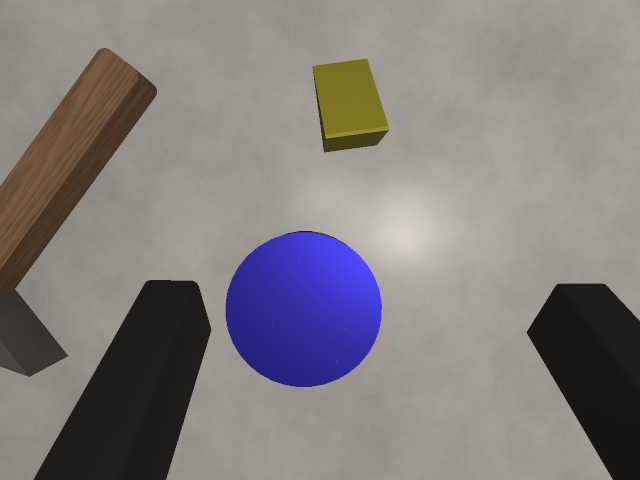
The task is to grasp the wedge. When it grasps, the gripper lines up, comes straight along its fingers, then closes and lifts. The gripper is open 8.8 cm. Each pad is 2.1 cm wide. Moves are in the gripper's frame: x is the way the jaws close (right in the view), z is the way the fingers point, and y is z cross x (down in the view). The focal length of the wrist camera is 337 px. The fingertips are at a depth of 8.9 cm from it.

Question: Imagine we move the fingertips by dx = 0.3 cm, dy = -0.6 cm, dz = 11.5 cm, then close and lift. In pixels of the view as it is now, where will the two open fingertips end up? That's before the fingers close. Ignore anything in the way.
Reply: (268, 128) and (435, 130)

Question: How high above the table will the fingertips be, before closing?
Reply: 3.7 cm

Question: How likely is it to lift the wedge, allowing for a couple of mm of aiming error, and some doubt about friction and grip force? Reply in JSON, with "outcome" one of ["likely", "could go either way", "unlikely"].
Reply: {"outcome": "unlikely"}

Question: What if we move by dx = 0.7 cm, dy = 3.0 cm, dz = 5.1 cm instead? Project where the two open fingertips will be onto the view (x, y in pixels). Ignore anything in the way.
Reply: (267, 262) and (466, 264)

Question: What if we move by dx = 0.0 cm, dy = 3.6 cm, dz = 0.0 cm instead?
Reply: (227, 378) and (492, 379)
